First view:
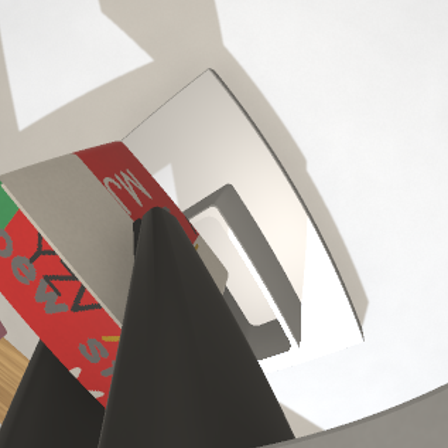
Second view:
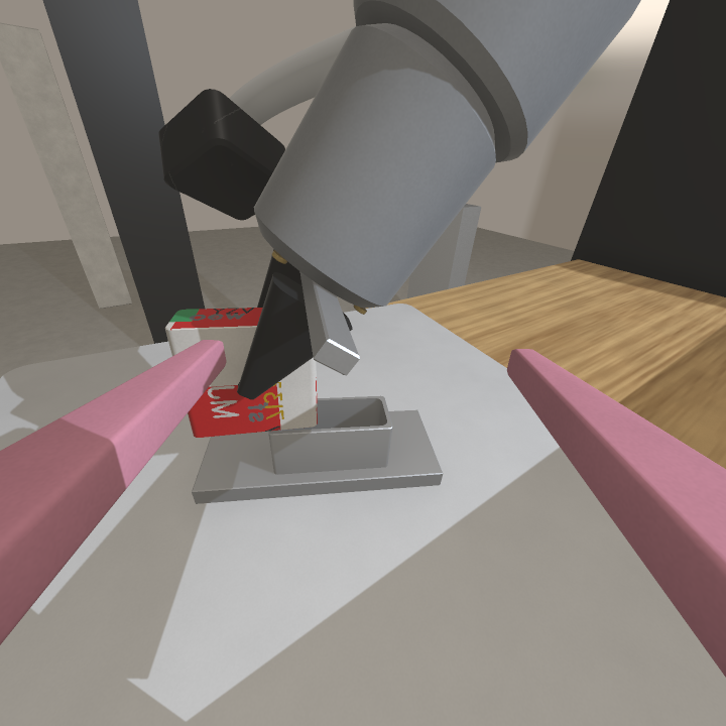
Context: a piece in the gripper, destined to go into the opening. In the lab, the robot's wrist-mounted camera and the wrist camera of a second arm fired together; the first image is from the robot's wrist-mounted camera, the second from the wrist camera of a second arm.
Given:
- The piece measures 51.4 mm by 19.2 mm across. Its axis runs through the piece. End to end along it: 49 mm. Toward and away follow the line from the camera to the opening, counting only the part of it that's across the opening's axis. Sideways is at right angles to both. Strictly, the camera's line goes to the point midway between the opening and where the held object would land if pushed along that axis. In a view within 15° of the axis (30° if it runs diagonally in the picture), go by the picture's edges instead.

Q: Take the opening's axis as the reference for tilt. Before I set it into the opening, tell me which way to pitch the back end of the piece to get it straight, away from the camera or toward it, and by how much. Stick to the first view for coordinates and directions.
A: Away from the camera by 2°
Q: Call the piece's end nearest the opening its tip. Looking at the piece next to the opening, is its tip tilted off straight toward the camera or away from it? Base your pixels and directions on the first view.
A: Its tip is tilted off away from the camera.
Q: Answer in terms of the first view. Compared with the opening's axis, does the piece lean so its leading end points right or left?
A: left
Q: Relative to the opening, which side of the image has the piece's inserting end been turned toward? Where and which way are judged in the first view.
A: Left
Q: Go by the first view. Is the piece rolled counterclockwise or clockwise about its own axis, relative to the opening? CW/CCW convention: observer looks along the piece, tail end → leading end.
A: counterclockwise
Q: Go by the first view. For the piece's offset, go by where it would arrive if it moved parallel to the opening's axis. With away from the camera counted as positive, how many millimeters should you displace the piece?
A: 9.7 mm
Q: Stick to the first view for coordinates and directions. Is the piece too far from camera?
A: No
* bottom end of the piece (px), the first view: (153,224)
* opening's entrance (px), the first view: (231,298)
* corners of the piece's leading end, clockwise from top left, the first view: (118,136), (232,276), (183,304), (78,178)
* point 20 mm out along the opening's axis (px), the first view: (216,337)
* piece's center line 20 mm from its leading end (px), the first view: (126,251)
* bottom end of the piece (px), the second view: (258,418)
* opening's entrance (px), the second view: (331,413)
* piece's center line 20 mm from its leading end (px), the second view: (253,381)
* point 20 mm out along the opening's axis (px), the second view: (331,379)
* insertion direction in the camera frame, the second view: [-0.05, 0.84, 0.54]
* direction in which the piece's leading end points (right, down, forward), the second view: [-0.05, 0.87, 0.49]
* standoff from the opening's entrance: 3.9 mm
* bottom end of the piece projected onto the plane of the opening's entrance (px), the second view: (259,425)
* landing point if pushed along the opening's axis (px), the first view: (158,220)
